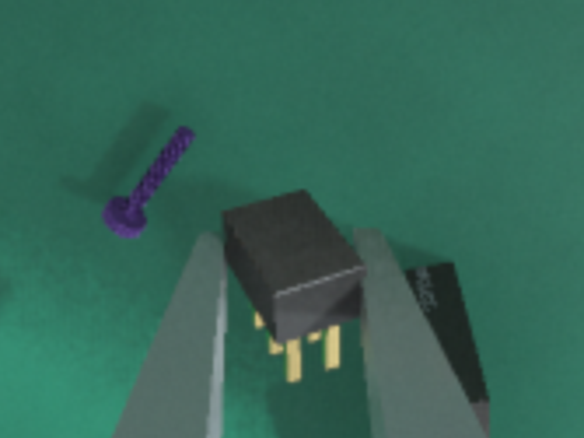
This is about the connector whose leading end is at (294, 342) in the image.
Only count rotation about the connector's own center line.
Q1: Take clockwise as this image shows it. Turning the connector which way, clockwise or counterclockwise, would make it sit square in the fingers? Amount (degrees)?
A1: clockwise, 23 deg
